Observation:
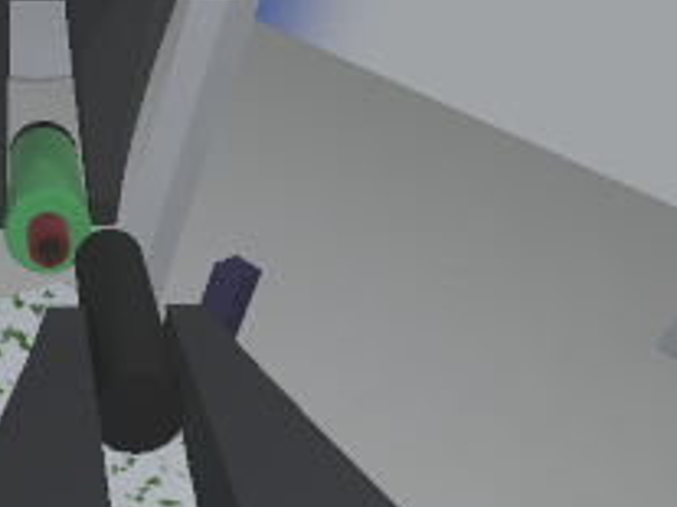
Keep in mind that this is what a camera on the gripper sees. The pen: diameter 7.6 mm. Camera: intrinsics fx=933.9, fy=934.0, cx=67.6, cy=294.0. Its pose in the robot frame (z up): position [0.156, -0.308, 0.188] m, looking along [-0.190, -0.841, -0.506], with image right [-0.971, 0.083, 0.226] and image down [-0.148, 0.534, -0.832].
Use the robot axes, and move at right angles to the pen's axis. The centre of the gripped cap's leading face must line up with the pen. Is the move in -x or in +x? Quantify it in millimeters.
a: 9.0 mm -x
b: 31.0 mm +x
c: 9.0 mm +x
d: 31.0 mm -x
c
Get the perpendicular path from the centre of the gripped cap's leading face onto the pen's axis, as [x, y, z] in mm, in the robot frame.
[9.0, -0.4, -1.8]
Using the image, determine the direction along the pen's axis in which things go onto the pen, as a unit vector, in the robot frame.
[-0.08, -0.98, -0.17]
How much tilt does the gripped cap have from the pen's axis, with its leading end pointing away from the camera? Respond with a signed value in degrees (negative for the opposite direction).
-3
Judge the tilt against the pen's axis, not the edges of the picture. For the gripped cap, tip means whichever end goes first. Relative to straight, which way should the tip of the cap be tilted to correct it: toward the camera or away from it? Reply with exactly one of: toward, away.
away
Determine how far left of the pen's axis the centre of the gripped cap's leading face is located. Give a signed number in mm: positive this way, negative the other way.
-9.1
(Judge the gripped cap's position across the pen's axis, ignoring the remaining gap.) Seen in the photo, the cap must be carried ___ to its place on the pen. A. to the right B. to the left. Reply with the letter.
B
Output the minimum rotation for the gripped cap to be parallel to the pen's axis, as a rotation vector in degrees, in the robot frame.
[3, 0, -1]
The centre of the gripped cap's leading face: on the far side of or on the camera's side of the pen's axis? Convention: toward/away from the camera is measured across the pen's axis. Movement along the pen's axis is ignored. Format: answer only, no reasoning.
Far side
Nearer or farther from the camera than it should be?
farther
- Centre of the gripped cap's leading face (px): [108, 260]
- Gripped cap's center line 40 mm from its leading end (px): [134, 393]
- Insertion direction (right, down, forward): [-0.04, -0.38, 0.93]
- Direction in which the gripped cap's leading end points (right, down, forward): [-0.04, -0.43, 0.90]
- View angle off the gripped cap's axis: 24°
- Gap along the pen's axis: 0.4 mm
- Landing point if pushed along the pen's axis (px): [108, 259]
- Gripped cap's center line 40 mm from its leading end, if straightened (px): [135, 376]
